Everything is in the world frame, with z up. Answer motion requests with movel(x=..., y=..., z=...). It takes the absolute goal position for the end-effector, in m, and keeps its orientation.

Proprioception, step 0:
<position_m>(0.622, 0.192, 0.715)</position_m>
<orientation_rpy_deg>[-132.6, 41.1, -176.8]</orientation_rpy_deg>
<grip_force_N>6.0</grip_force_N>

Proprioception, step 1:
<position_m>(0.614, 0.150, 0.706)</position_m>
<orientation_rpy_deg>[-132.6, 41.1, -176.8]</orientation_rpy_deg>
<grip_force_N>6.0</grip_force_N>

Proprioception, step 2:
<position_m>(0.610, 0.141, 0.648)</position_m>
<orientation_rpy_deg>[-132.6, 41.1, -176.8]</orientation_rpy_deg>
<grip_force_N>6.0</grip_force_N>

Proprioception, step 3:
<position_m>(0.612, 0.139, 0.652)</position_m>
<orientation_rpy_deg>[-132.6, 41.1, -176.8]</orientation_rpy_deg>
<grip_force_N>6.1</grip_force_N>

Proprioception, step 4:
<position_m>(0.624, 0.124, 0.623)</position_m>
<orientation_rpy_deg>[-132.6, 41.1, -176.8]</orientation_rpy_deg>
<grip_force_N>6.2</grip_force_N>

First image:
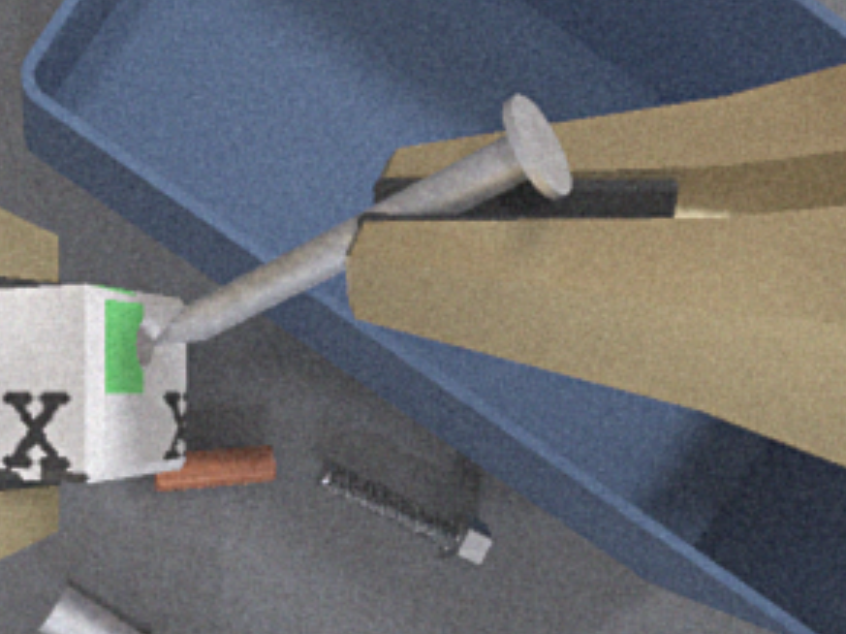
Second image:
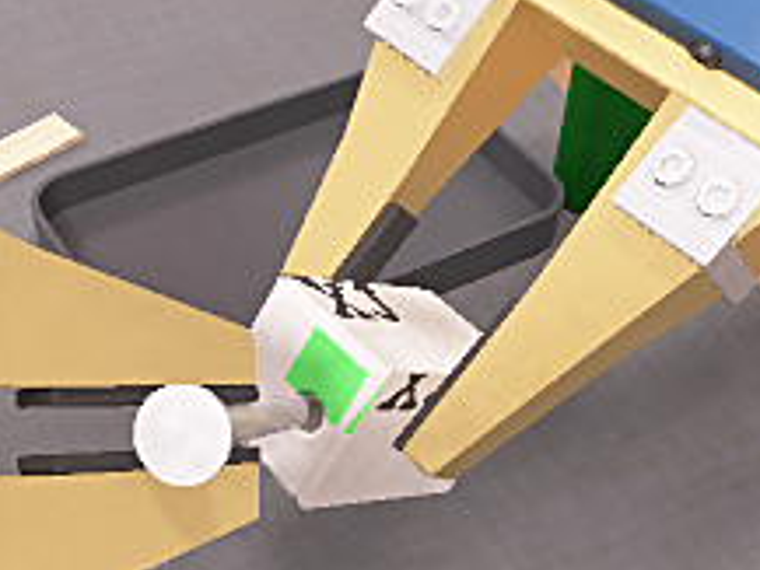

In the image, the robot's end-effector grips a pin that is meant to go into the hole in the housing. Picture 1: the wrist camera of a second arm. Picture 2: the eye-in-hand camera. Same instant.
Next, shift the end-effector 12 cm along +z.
movel(x=0.624, y=0.124, z=0.743)
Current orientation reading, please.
[-132.6, 41.1, -176.8]
